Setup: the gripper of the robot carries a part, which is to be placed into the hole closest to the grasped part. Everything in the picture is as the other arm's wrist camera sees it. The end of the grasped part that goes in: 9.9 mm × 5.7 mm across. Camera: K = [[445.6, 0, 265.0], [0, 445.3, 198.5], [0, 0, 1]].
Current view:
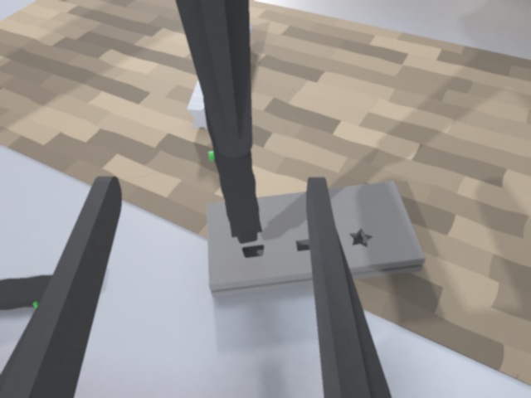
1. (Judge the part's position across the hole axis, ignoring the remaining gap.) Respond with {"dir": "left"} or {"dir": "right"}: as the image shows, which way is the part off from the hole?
{"dir": "left"}

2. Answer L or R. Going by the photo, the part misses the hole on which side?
L
